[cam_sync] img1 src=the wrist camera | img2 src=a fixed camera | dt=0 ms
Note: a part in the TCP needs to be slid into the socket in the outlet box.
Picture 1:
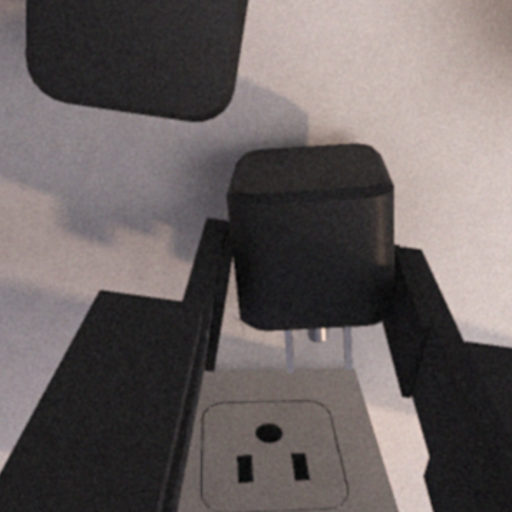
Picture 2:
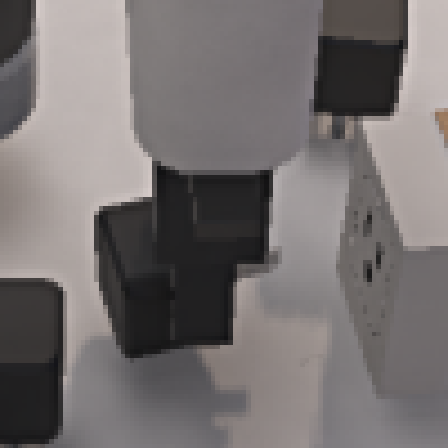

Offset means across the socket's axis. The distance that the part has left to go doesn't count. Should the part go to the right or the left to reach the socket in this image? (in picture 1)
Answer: The left

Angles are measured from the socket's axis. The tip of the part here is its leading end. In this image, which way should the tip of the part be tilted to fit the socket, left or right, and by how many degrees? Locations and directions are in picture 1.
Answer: Left, 7.5 degrees

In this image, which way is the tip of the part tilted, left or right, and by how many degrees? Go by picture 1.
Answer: Right, 7.5 degrees

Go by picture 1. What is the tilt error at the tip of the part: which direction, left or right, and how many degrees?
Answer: Right, 7.5°

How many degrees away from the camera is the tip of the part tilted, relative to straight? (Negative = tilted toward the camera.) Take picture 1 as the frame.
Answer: -3.5°

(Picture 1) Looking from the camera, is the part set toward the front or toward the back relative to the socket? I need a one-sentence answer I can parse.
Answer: It is set toward the back.

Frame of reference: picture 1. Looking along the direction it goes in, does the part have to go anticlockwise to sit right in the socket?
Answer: Yes

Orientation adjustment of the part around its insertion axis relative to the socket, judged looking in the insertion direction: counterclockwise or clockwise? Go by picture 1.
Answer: counterclockwise

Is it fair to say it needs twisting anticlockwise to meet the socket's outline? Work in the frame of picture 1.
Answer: Yes
